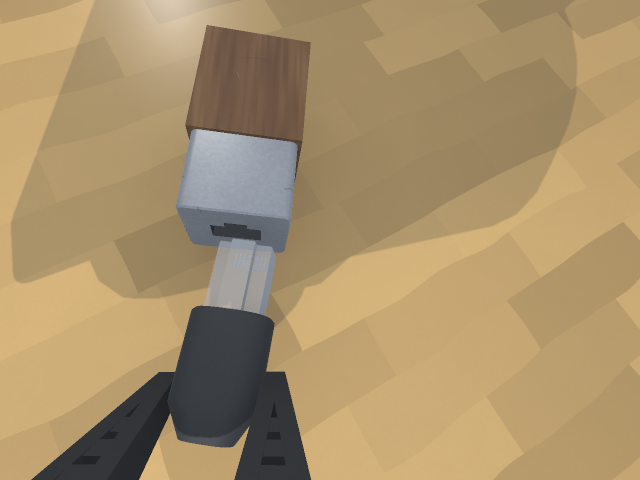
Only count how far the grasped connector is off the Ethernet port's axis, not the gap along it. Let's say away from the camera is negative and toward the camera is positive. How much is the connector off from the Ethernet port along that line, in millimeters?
+5.8 mm
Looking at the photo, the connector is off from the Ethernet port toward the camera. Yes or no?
Yes
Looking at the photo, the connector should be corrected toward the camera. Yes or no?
No
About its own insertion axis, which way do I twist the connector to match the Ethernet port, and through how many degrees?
Clockwise, through 10.4 degrees.
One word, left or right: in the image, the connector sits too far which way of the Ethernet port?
right
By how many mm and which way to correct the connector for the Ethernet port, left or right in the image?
3.4 mm left
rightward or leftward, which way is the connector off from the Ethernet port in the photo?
rightward
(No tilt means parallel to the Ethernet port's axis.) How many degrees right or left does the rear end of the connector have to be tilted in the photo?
4.9° right.
